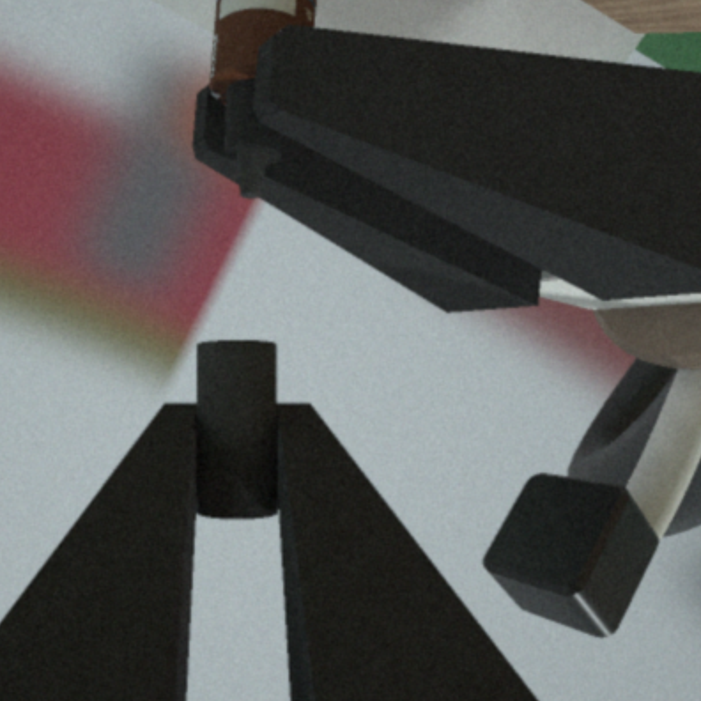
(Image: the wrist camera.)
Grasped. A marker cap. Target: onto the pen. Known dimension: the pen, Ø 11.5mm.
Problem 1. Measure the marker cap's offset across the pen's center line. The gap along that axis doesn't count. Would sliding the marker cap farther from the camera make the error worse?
Yes
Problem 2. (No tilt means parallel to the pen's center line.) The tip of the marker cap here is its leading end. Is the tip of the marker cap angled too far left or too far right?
Too far left
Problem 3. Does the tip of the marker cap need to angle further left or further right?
Further right
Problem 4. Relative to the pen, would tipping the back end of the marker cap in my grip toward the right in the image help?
No
